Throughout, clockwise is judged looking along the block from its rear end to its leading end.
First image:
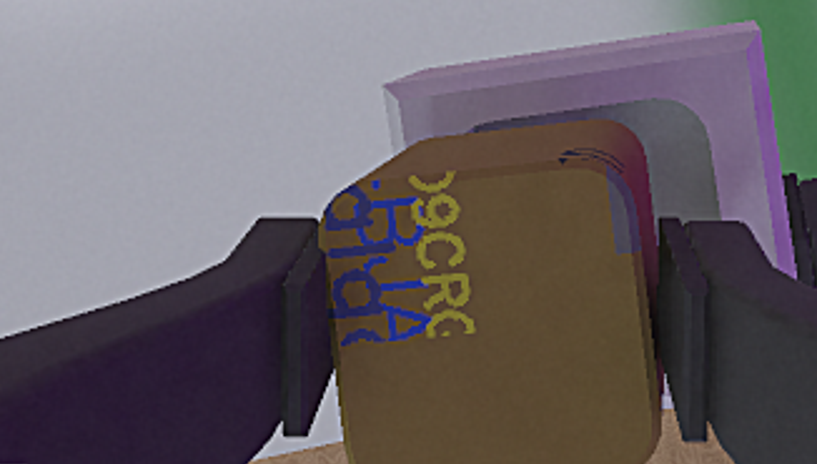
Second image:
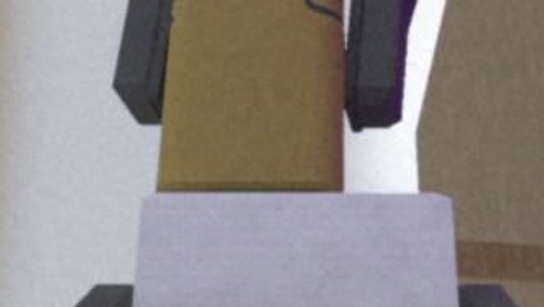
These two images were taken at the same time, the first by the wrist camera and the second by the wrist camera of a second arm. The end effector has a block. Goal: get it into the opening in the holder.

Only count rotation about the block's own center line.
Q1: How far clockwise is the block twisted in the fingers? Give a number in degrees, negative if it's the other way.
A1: -7

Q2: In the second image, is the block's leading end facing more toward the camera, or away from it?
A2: toward
